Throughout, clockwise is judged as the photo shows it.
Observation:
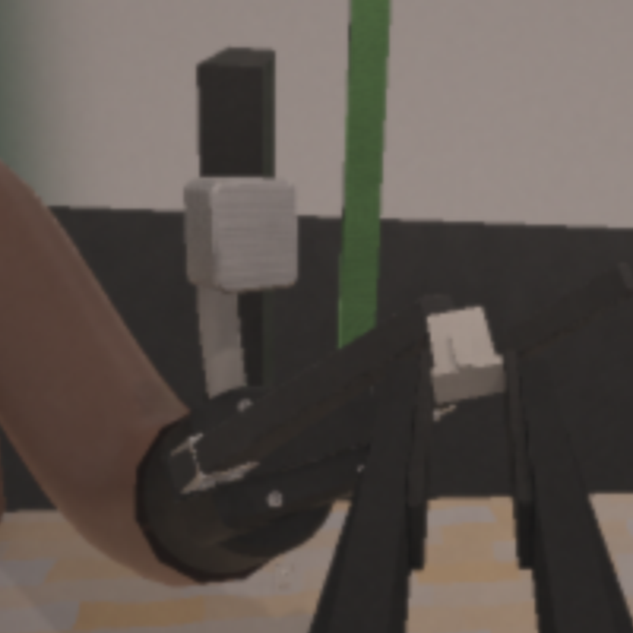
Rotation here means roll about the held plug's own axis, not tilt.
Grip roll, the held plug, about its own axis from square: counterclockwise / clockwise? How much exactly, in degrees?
counterclockwise, 7 degrees
